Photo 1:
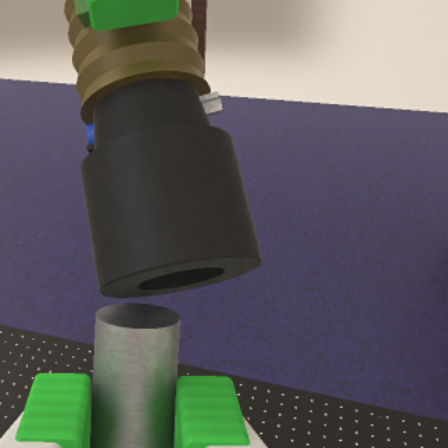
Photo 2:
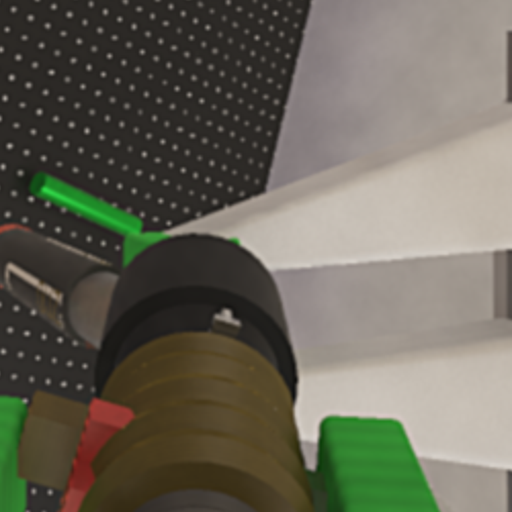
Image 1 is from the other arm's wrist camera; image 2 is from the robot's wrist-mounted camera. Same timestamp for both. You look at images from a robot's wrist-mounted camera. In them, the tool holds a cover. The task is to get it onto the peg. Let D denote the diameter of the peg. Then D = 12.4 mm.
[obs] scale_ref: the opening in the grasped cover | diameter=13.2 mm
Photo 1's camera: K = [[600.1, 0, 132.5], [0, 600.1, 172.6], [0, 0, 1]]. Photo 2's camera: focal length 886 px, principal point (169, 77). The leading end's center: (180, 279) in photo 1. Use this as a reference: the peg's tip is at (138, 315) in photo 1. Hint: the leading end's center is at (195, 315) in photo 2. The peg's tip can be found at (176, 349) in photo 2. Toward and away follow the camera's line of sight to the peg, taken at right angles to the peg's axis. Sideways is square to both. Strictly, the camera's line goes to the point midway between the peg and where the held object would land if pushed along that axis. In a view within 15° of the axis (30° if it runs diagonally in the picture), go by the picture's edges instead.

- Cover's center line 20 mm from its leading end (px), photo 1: (155, 154)
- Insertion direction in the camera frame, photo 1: [-0.05, 1.00, 0.07]
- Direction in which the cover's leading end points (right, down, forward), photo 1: [0.17, 0.92, -0.34]
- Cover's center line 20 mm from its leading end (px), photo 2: (195, 386)
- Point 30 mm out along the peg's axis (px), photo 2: (280, 408)
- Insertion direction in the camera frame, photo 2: [-0.38, 0.06, 0.92]
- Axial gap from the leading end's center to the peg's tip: 5.7 mm
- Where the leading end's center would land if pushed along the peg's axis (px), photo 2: (179, 307)
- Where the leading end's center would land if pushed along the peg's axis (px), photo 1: (178, 318)
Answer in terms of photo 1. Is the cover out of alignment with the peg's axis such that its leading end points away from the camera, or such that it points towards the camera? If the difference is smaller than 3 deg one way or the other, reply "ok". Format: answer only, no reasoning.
Towards
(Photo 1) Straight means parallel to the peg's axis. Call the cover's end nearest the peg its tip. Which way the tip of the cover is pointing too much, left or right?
It points too much to the right.
